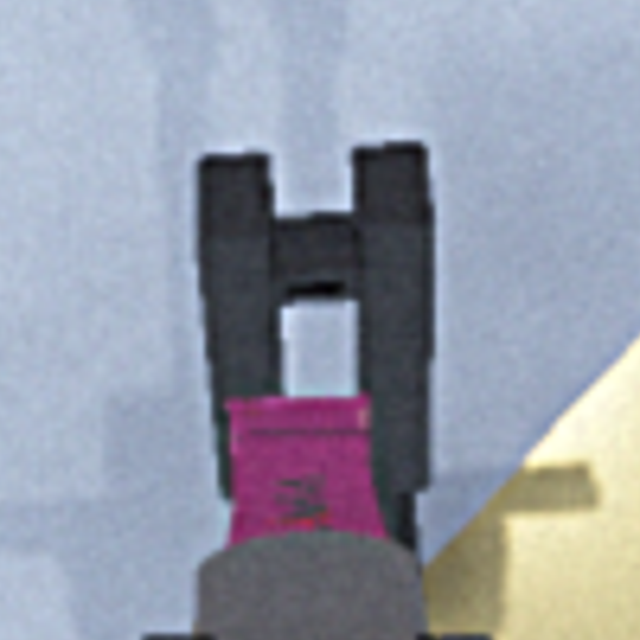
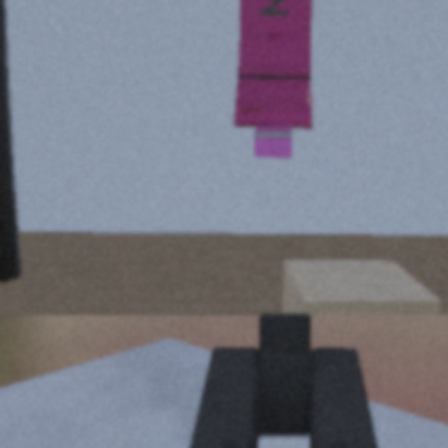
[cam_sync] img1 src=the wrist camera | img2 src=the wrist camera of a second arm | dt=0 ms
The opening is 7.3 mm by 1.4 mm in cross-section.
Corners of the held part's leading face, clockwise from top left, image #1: [264, 398], [329, 394], [330, 404], [265, 407]
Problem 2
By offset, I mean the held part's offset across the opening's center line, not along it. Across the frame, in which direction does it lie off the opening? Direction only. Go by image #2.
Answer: left
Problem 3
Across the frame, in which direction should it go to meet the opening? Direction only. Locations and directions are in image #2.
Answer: right
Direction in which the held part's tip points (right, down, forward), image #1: [0.03, -0.56, 0.83]
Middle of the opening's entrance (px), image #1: [316, 288]
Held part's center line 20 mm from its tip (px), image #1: [302, 481]
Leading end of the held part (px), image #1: [297, 401]
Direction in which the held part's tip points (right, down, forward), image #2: [-0.03, 0.99, 0.13]
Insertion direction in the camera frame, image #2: [-0.01, 0.99, 0.12]
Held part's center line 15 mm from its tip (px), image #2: [274, 73]
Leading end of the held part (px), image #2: [272, 158]
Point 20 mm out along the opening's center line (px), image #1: [319, 350]
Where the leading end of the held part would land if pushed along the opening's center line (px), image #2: [271, 315]
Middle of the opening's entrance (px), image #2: [285, 314]
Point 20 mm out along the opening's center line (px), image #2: [286, 209]
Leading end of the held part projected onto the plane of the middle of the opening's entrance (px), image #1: [296, 306]
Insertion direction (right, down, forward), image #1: [0.04, -0.56, 0.83]
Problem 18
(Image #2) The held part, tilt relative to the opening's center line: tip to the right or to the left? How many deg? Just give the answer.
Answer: 0.9° left
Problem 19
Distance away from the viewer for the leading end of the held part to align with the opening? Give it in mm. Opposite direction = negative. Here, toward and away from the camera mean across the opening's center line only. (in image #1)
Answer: -2
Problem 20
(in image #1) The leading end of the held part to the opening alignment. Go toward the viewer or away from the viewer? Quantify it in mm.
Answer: 2 mm toward
